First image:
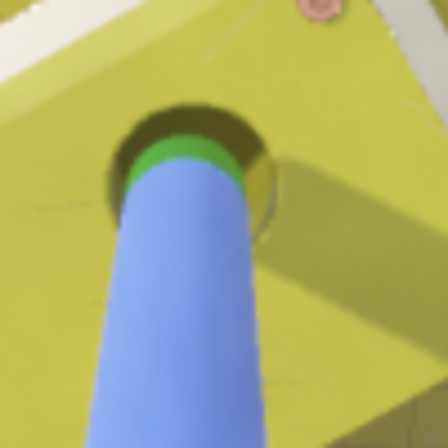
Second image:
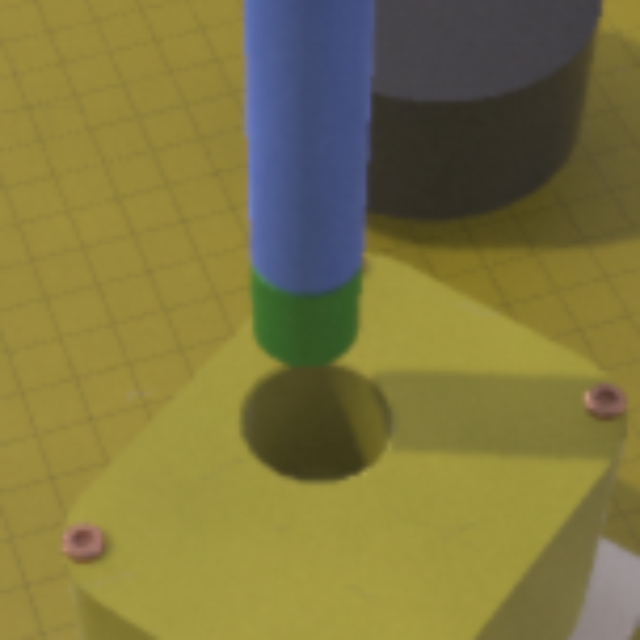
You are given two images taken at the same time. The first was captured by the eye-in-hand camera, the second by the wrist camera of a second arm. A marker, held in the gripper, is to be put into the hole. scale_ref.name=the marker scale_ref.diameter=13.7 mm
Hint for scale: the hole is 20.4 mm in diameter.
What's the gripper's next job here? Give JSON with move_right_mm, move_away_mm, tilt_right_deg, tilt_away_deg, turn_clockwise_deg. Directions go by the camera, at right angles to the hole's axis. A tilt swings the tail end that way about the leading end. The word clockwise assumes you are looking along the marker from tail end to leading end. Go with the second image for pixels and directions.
{"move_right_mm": 1.9, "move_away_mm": -2.2, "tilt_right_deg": 0, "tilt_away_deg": 0, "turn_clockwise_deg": 0}
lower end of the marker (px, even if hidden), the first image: [186, 193]
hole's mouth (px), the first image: [193, 188]
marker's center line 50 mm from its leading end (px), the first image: [182, 304]
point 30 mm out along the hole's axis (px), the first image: [192, 246]
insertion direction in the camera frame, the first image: [-0.02, -0.09, 1.00]
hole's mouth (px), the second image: [318, 419]
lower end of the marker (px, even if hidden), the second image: [305, 330]
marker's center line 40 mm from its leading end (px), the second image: [308, 92]
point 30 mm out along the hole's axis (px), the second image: [322, 267]
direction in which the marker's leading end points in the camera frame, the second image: [0.01, 0.53, 0.85]
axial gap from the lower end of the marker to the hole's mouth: 15.6 mm
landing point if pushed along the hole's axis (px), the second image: [304, 406]
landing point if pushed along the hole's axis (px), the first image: [187, 166]
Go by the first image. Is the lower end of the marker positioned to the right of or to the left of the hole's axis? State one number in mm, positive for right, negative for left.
-0.7
